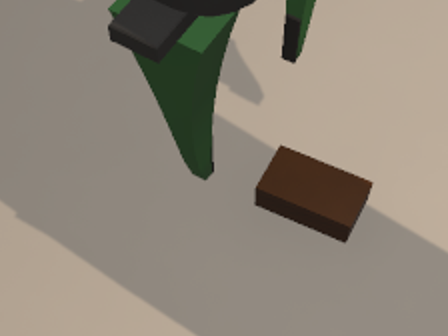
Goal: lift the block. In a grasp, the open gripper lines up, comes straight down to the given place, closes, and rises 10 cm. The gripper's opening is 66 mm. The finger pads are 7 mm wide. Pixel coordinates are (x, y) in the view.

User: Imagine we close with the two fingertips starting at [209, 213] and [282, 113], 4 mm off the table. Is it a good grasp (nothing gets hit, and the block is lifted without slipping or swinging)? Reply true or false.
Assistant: false
